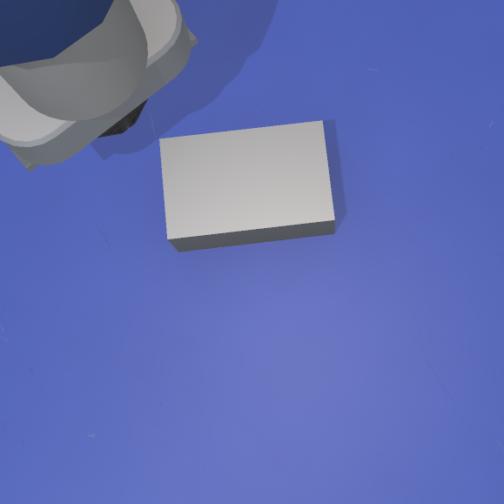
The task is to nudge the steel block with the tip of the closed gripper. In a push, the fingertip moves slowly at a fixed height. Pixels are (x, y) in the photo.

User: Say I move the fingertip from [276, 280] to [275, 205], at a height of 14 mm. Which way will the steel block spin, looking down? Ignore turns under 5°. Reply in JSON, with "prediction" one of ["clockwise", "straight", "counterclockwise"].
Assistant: {"prediction": "counterclockwise"}
